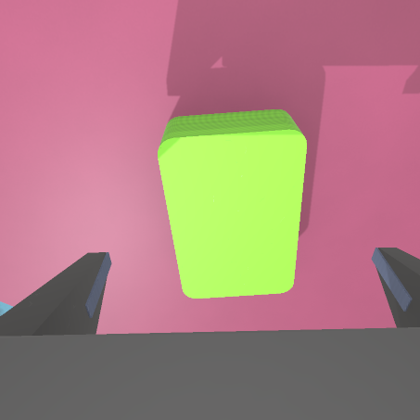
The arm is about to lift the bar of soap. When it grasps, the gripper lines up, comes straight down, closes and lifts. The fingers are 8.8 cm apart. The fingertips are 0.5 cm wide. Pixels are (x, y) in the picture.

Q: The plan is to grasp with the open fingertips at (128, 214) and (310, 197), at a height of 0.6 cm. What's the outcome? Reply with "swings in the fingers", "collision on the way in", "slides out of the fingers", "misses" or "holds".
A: holds
